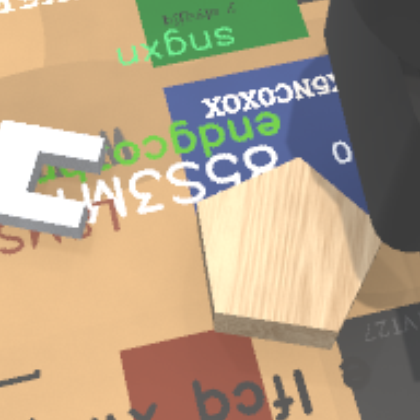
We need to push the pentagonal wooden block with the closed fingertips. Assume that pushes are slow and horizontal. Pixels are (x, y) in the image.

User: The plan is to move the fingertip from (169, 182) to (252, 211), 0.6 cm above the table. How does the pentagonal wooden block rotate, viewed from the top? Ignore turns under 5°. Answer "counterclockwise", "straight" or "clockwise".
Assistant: clockwise

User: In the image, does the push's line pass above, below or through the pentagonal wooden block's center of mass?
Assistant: Above it

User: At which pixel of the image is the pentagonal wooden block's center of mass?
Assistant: (284, 256)

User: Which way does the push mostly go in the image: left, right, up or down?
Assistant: right
